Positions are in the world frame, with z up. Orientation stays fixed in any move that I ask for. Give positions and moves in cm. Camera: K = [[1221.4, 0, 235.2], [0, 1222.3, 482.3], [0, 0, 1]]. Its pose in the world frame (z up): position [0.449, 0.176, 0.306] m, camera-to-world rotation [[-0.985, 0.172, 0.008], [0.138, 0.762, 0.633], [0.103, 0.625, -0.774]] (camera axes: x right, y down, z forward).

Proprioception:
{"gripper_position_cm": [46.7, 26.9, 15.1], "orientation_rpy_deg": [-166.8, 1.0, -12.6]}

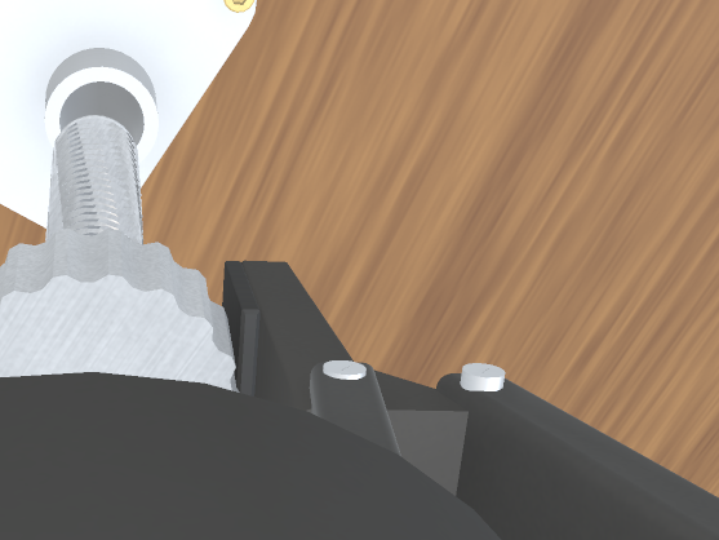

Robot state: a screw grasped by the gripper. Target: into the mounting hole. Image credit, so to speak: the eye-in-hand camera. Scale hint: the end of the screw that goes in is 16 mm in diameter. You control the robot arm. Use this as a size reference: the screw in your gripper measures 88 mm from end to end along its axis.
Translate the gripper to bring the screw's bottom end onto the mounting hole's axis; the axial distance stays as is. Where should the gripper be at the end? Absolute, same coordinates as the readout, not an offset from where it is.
[46.6, 27.3, 15.1]
